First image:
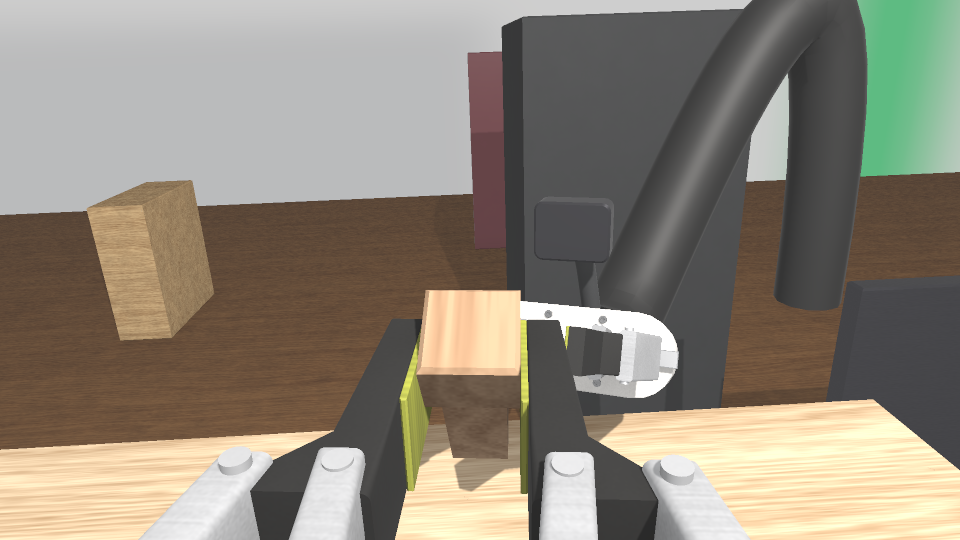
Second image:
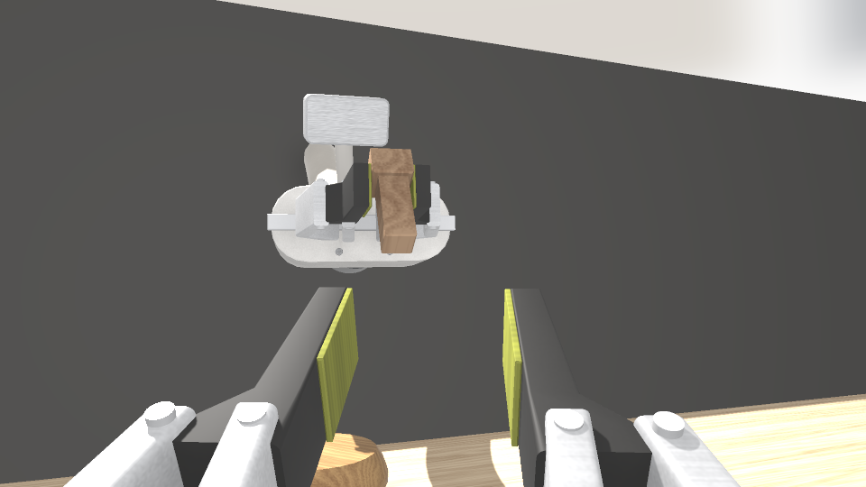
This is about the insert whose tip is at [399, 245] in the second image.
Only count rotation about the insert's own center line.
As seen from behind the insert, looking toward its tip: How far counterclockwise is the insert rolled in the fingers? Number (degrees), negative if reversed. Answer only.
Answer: 0
